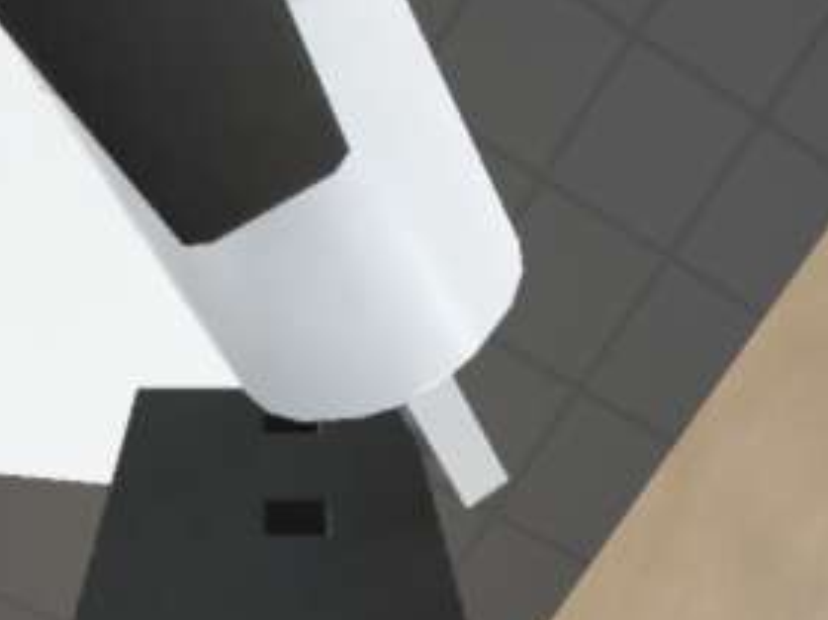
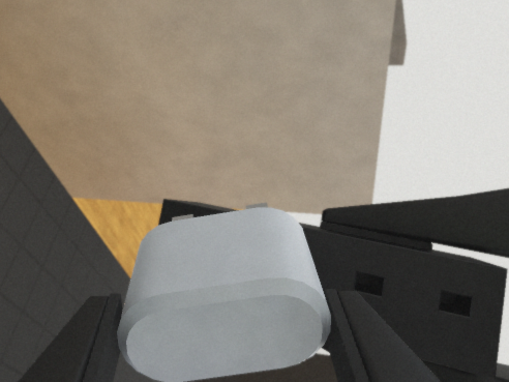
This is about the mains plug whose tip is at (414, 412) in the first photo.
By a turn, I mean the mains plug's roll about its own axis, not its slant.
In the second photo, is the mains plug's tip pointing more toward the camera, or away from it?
away

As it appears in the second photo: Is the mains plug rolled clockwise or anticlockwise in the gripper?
anticlockwise

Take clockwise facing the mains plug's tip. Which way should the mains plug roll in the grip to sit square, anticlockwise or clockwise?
anticlockwise

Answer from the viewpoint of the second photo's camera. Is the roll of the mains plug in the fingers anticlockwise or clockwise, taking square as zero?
anticlockwise

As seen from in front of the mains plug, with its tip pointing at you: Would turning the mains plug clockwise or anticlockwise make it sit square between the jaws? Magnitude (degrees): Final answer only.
anticlockwise, 9°
